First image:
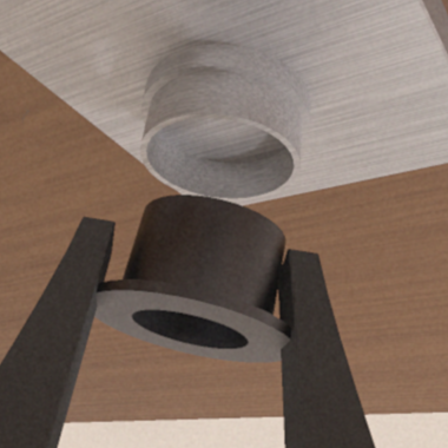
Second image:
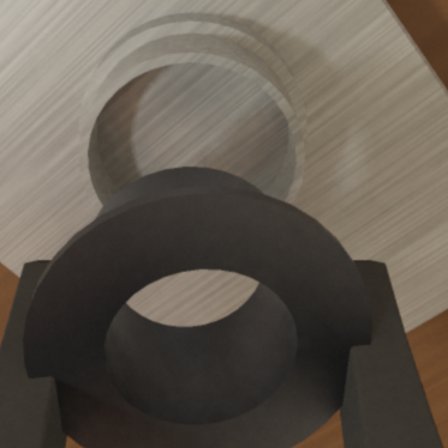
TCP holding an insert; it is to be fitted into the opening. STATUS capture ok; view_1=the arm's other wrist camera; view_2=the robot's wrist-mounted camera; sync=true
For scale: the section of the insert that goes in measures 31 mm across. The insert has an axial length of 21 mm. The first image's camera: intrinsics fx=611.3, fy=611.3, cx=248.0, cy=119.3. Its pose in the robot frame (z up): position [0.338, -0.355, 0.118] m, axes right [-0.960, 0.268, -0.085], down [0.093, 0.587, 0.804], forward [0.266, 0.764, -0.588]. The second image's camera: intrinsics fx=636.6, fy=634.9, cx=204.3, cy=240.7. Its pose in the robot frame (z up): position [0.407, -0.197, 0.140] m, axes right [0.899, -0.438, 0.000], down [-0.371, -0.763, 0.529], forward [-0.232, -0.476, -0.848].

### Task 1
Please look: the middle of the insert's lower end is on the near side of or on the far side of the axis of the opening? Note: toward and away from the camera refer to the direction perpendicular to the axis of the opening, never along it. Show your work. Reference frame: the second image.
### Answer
The second image: leading end at x=188, y=263, opening at x=191, y=165
The first image: leading end at x=214, y=229, opening at x=220, y=162
Let g be the gap along the axis, d the offset away from the second image's camera, and s the offset to the right in the second image
s ≈ 0.1 mm
In the second image it looks 14.5 mm out along the axis: 0.43 g + 0.9 d = 14.5
In the first image it looks 14.4 mm out along the axis: 0.85 g - 0.52 d - 0.06 s = 14.4
Solving: g = 20.7 mm, d = 6.2 mm
So: Far side
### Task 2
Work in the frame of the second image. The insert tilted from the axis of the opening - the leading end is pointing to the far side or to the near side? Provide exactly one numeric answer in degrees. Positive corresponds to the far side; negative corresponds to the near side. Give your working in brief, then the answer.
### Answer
If it were straight, the insert would be seen about 34° from end-on
It's seen about 31° from end-on
Its back end leans 34 - 31 = 3° to the near side, so its leading end points to the far side
So: 3
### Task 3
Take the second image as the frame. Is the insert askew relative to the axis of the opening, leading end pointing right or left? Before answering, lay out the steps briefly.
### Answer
Leading end at x=188, y=263
20 mm back along its center line: x=200, y=345
If it were straight, that would be at x=184, y=353
The difference has a component of 15.5 px right
At about 8.16 px/mm, that's 15.5 / 8.16 = 1.9 mm
Its back end leans asin(1.9 / 20) = 5° that way, so its leading end points left
So: Left
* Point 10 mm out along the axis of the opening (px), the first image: x=215, y=198
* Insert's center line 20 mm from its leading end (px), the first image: x=191, y=322
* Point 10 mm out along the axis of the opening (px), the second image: x=190, y=192
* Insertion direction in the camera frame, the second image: [0.00, -0.53, 0.85]
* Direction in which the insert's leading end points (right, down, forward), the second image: [-0.10, -0.47, 0.88]
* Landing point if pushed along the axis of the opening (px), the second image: x=191, y=197
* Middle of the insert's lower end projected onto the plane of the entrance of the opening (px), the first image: x=224, y=148
